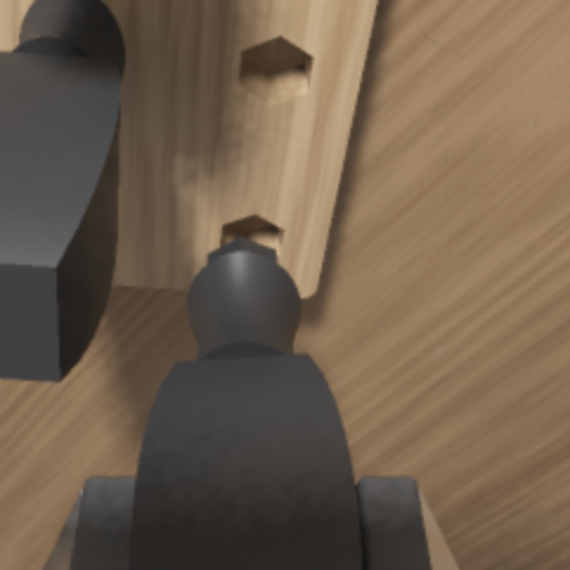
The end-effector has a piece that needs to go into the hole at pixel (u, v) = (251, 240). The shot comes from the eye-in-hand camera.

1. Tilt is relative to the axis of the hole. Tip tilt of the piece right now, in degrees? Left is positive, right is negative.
+2°
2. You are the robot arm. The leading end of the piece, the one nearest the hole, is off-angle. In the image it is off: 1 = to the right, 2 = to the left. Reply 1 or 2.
2
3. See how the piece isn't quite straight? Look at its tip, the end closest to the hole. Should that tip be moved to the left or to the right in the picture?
Right
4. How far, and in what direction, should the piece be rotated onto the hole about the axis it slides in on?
9 degrees clockwise
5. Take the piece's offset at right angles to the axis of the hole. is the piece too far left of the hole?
yes
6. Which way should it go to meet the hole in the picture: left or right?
Right
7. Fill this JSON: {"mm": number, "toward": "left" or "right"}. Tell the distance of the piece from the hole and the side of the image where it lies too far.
{"mm": 1, "toward": "left"}
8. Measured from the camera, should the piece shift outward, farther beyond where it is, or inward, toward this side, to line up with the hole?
Outward
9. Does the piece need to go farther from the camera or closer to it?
Farther from the camera, by 14 mm.
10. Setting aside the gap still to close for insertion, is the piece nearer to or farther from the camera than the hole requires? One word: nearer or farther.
nearer
